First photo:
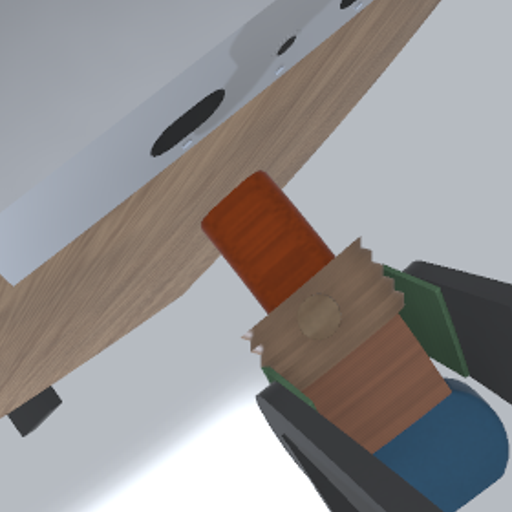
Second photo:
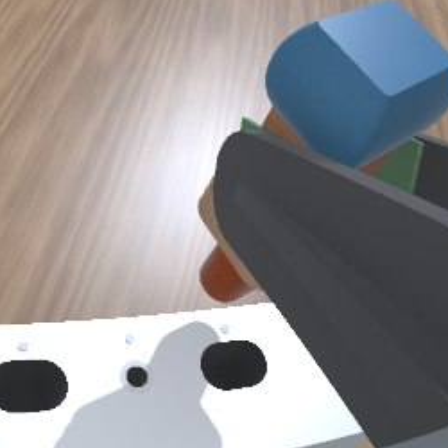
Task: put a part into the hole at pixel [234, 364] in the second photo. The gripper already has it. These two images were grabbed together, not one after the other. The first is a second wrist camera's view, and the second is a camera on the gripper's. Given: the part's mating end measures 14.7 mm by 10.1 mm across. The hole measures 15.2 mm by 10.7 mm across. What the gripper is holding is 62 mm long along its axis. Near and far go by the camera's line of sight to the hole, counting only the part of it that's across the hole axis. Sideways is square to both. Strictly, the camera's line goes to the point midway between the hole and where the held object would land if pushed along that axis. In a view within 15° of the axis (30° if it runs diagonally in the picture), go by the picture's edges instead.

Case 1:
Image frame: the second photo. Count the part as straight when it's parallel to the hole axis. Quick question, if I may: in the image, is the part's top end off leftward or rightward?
It is off 2° rightward.
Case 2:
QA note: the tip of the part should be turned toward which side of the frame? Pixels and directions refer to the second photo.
Right
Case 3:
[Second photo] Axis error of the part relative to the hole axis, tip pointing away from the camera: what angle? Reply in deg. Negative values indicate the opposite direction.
1
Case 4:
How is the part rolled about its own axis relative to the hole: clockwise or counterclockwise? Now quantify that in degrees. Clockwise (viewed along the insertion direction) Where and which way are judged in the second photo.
counterclockwise, 20°
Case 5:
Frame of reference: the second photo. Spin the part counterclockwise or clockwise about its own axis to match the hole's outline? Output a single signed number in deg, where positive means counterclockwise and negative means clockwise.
-20
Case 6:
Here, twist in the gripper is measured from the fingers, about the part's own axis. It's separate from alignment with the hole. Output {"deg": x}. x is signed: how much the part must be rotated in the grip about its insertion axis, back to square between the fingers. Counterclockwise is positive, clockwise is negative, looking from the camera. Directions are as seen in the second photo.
{"deg": -20}
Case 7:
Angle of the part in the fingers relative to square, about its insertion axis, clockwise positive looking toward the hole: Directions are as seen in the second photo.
-20°
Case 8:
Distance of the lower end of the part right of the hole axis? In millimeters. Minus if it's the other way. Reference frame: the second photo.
-12
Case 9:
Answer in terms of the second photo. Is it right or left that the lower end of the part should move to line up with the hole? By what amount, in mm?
right, 12 mm
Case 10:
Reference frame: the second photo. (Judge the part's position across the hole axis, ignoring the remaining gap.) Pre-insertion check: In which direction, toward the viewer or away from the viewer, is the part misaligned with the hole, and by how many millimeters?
Away from the viewer, 8 mm
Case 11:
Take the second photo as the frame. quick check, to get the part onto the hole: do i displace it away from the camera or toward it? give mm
toward the camera, 8 mm
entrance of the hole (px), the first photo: (188, 123)
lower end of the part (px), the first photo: (231, 198)
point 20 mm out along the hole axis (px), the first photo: (277, 226)
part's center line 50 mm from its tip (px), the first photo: (412, 443)
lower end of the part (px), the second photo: (230, 276)
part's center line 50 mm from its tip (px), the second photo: (355, 101)
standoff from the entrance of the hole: 11 mm
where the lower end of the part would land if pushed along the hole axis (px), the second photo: (210, 302)
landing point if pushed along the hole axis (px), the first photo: (190, 151)
